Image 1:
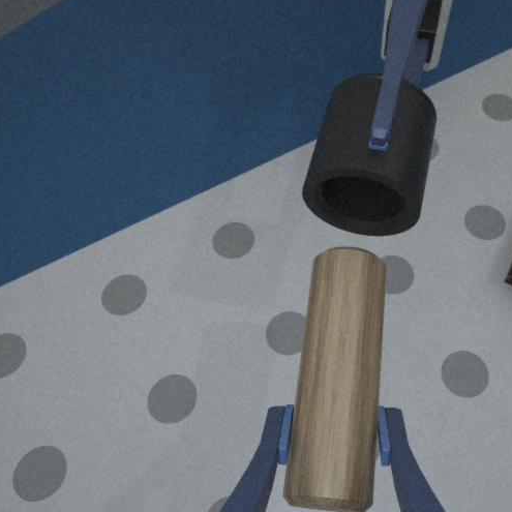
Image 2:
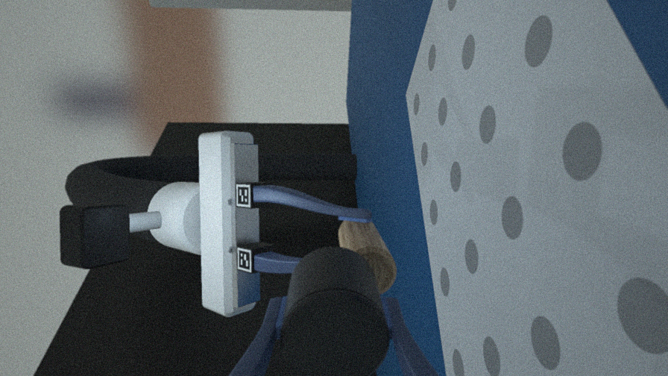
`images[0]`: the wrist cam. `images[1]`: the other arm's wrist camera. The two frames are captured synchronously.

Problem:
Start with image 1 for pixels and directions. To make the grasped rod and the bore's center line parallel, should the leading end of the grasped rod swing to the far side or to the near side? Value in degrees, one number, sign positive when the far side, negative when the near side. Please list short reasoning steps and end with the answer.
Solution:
If it were straight, the grasped rod would be seen about 64° from end-on
It's seen about 63° from end-on
Its back end leans 64 - 63 = 1° to the near side, so its leading end points to the far side
Answer: -1

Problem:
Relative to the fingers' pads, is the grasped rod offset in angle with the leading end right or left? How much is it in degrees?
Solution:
Right, 5°

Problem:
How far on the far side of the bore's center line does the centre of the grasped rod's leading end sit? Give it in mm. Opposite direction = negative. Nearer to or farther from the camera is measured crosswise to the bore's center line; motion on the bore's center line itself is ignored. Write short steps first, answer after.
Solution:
Image 1: leading end at (350, 261), bore at (360, 205)
Image 2: leading end at (371, 273), bore at (333, 286)
Let g be the gap along the axis, d the offset away from image 1's camera, and s the offset to the right in image 1
s ≈ 0.7 mm
In image 1 it looks 17.4 mm out along the axis: 0.85 g + 0.53 d = 17.4
In image 2 it looks 16.4 mm across the axis (right is positive): 1.0 d + 0.05 s = 16.4
Solving: g = 10.3 mm, d = 16.4 mm
Answer: 16.4
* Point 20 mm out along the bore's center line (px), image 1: (346, 265)
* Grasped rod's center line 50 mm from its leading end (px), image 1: (334, 428)
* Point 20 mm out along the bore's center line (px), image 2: (332, 264)
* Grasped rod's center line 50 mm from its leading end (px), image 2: (360, 241)
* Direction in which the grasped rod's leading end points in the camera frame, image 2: [0.03, 0.14, -0.99]
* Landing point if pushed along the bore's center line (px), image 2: (373, 285)
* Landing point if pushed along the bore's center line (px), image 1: (356, 232)
